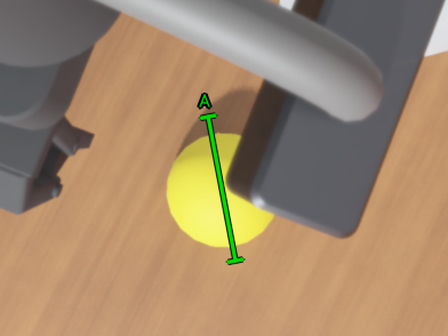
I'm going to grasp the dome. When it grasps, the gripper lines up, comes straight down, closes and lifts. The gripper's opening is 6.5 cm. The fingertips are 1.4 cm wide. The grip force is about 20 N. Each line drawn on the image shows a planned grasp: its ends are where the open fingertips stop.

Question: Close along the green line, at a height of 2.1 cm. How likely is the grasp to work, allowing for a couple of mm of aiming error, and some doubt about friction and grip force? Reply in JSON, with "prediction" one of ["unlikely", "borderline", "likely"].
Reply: {"prediction": "unlikely"}
